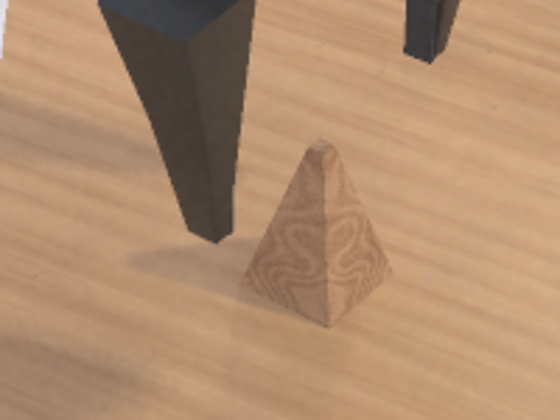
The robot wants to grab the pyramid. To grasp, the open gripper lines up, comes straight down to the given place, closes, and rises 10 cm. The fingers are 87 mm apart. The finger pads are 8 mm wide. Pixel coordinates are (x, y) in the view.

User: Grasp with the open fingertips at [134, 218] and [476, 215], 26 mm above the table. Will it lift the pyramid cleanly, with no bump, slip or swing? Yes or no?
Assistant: No
